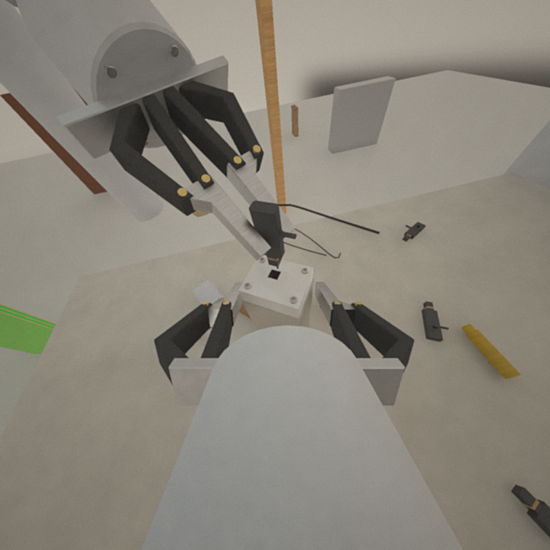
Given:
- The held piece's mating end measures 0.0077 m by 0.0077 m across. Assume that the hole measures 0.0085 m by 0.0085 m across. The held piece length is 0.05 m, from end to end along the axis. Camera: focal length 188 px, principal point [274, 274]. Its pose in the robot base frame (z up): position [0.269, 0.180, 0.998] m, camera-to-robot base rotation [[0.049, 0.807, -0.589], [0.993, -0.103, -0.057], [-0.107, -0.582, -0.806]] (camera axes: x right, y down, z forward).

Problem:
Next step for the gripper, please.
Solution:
Tilt the held piece's top 3° farther from the camera, pivoting on its bottom. Shift the held piece 2.5 mm left and 2.3 mm closer to the camera. Then slide it straight in.
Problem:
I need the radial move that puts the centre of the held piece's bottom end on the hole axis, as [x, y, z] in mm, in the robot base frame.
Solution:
[2.5, -2.2, 0.0]
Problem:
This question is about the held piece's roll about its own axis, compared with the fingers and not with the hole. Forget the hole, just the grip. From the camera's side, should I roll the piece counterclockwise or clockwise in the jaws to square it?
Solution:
clockwise
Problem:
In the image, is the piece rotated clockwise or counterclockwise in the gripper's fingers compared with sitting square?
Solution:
counterclockwise
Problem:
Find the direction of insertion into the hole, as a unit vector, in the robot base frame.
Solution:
[0.00, 0.00, -1.00]
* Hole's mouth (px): [274, 274]
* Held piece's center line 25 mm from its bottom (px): [270, 239]
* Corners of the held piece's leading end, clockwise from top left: [272, 257], [281, 259], [278, 267], [268, 265]
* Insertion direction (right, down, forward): [0.11, 0.58, 0.81]
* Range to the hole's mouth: 15.0 cm
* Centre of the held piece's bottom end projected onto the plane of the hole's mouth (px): [277, 271]
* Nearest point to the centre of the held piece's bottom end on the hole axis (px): [272, 265]
